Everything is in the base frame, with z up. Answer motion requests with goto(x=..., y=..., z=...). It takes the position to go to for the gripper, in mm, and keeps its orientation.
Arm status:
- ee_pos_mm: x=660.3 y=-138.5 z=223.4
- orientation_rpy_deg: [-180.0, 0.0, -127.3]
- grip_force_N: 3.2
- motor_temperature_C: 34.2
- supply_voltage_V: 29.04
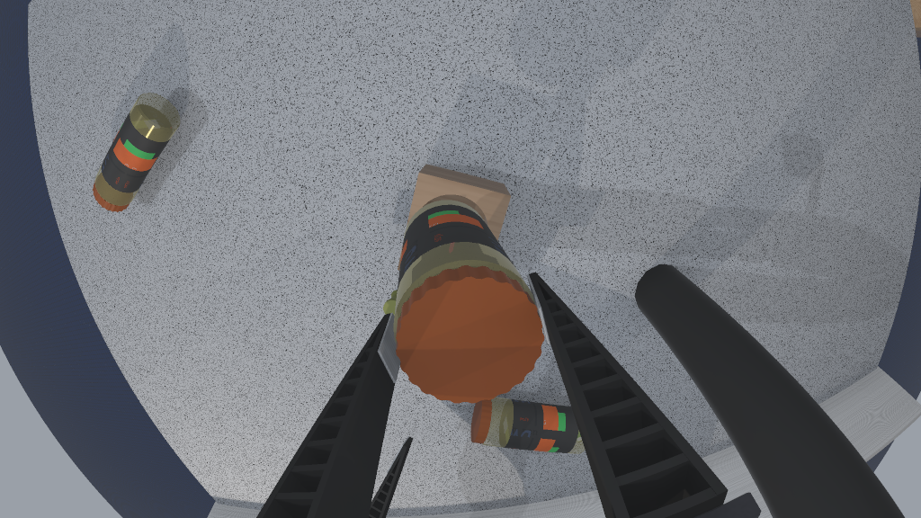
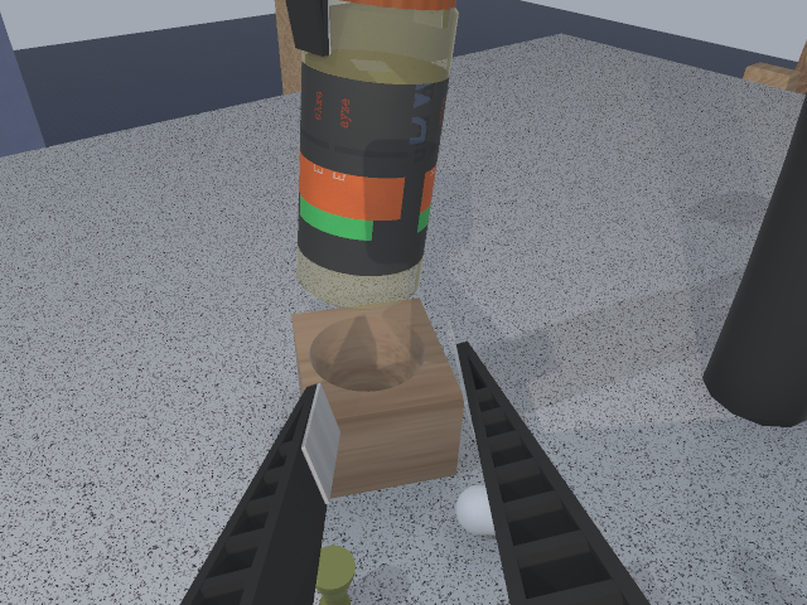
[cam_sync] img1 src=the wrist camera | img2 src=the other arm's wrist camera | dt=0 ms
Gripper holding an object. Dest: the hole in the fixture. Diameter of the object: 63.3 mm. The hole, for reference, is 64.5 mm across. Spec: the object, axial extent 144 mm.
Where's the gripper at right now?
x=660.3 y=-138.5 z=223.4

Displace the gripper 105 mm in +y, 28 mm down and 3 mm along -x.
goto(x=657.3, y=-33.5, z=195.4)
